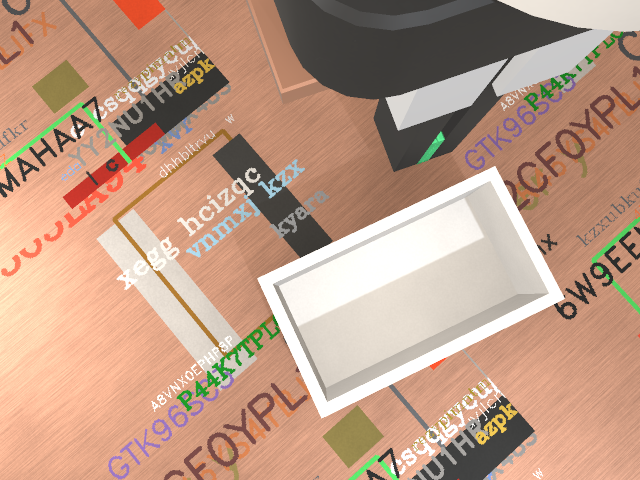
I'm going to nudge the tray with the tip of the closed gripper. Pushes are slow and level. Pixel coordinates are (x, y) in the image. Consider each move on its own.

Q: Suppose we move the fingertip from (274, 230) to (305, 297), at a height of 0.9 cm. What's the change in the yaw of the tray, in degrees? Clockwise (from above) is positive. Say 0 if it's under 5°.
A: -21

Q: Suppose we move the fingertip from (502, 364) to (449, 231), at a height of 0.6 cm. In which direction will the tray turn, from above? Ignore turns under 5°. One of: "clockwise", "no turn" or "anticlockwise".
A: anticlockwise

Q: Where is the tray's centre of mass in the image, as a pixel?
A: (401, 289)
